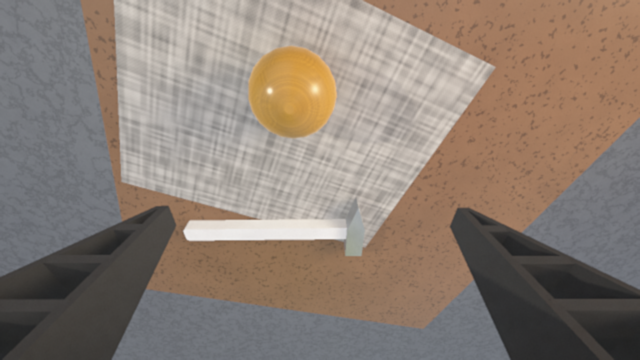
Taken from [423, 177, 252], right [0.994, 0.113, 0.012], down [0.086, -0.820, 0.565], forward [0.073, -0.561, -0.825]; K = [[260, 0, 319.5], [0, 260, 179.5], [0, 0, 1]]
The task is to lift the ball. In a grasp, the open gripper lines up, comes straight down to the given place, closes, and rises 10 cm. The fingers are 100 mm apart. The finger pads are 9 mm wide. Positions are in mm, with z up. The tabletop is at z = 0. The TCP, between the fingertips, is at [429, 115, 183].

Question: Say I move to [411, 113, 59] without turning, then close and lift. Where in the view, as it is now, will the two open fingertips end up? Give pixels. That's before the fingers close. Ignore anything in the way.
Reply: [224, 102] and [358, 104]

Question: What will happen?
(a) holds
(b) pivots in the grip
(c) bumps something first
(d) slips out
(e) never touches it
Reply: d
